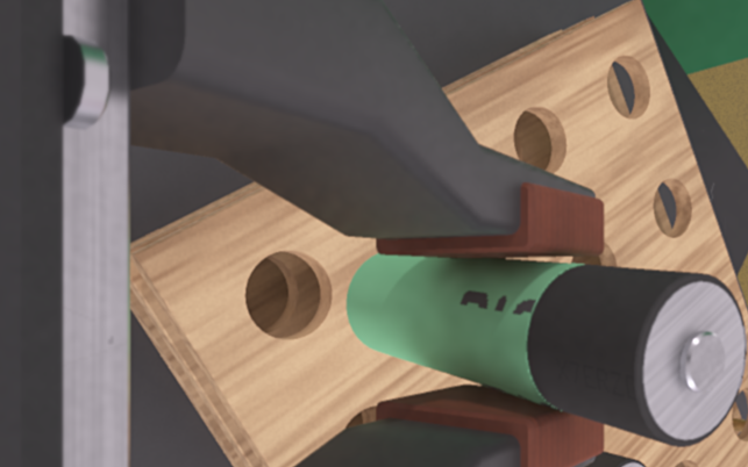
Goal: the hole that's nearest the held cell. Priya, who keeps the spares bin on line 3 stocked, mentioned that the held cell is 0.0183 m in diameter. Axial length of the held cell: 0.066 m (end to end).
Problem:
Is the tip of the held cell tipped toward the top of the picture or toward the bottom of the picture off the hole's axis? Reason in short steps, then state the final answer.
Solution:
Tip at [392, 301]
50 mm back along its center line: [594, 340]
If it were straight, that would be at [596, 310]
The difference has a component of 30.0 px toward the bottom of the picture
At about 8.3 px/mm, that's 30.0 / 8.3 = 3.6 mm
Its back end leans asin(3.6 / 50) = 4° that way, so its tip points toward the top of the picture
=> Up
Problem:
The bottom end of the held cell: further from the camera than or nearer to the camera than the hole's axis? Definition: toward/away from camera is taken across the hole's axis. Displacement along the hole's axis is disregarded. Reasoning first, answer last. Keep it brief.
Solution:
Tip at [392, 301], hole at [290, 295]
Gap along the axis ≈ 42.8 mm
Pushed straight in, it lands at [298, 297]
Its miss has a component of 8.7 px further from the camera
Scale that way ≈ 4.32 px/mm
Offset = 8.7 / 4.32 = 2.0 mm
=> Further
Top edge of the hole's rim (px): [292, 250]
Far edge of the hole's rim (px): [332, 296]
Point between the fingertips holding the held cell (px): [529, 323]
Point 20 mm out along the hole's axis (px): [328, 296]
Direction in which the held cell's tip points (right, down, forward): [-0.60, -0.07, 0.80]
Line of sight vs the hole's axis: 21°
